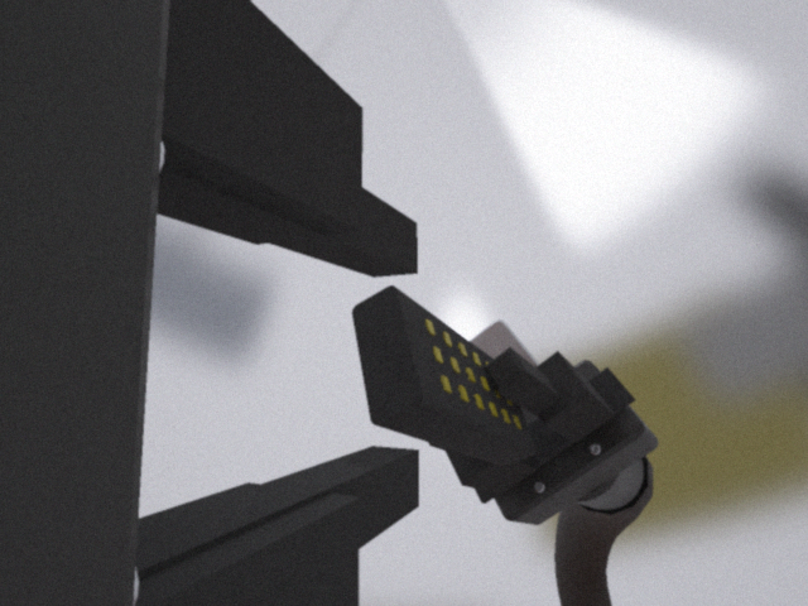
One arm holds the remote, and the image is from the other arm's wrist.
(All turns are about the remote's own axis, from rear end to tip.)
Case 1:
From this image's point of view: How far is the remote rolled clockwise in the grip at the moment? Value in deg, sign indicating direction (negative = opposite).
13
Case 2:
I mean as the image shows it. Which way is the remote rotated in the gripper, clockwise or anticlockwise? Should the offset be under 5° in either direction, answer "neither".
Clockwise
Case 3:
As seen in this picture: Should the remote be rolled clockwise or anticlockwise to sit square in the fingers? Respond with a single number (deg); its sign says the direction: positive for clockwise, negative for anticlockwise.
-13
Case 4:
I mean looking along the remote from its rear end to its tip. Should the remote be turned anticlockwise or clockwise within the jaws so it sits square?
Clockwise
